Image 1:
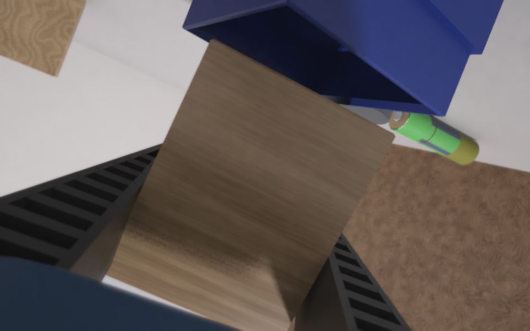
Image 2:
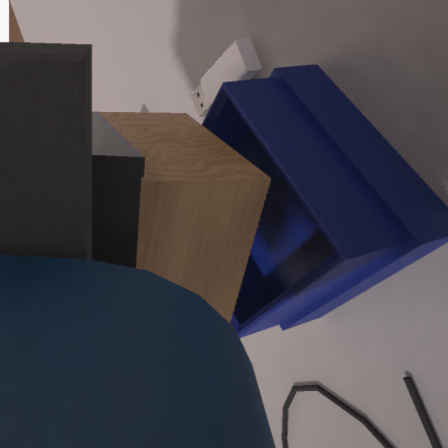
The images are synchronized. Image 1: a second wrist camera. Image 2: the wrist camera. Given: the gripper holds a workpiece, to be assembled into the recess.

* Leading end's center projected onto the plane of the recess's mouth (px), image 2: (221, 211)
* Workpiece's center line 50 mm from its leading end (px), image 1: (223, 228)
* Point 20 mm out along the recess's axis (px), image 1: (278, 132)
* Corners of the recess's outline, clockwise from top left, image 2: (222, 98), (329, 253), (234, 326), (170, 197)

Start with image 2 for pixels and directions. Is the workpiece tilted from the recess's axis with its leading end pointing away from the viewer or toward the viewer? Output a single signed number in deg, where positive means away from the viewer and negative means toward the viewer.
-4

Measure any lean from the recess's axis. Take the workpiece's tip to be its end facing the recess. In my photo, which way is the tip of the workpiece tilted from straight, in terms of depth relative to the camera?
Toward the camera

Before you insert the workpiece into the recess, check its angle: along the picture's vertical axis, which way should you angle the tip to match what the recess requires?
Up

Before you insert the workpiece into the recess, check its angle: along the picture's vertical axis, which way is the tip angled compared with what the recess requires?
Down

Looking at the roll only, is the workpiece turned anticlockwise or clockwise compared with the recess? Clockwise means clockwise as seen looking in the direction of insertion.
Anticlockwise

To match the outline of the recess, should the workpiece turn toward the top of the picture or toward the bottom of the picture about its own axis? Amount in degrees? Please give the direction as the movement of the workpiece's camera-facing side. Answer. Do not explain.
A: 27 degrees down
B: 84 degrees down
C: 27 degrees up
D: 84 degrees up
A
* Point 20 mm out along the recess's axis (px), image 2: (172, 231)

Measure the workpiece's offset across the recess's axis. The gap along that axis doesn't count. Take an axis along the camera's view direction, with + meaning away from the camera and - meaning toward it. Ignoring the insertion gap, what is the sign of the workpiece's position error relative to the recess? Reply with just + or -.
+

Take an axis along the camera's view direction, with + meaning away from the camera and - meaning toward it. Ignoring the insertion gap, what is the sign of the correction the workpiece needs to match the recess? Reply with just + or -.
-
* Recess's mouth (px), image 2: (229, 218)
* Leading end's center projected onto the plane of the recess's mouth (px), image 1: (301, 72)
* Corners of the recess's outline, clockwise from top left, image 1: (194, 32), (288, 12), (428, 111), (311, 98)
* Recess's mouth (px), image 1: (303, 69)
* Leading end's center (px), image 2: (206, 215)
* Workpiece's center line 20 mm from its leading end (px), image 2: (146, 218)
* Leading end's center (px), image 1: (294, 89)

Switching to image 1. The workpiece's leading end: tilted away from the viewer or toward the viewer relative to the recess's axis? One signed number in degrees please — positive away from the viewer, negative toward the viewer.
-8

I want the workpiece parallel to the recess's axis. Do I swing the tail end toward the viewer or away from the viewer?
Toward
